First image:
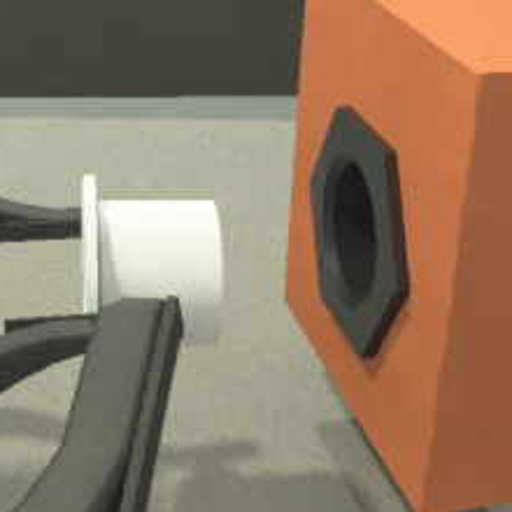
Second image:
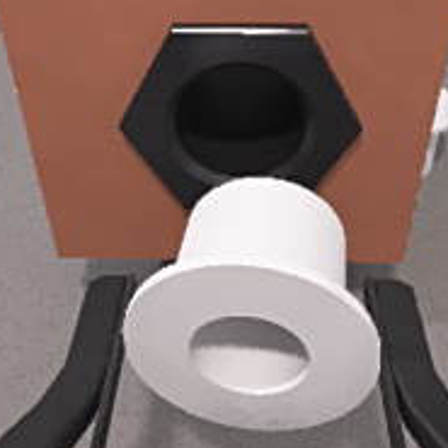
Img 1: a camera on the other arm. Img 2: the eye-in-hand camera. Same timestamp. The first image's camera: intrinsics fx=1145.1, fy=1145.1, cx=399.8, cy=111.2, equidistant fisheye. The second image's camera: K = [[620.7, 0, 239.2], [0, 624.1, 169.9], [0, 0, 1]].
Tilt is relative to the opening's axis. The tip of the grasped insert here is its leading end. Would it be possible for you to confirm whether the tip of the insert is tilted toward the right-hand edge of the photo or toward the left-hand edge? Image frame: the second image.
It is tilted toward the right-hand edge.
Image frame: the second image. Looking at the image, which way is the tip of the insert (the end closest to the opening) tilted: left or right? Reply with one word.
right
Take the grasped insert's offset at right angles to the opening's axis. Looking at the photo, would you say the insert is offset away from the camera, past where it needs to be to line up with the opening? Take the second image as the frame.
Yes
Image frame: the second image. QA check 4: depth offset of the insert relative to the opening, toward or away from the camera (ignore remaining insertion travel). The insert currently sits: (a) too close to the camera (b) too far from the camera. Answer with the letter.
b
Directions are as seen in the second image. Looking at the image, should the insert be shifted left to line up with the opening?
Yes
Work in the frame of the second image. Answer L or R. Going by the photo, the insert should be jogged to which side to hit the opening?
L
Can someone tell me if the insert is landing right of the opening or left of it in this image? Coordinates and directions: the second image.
It's landing right of it.
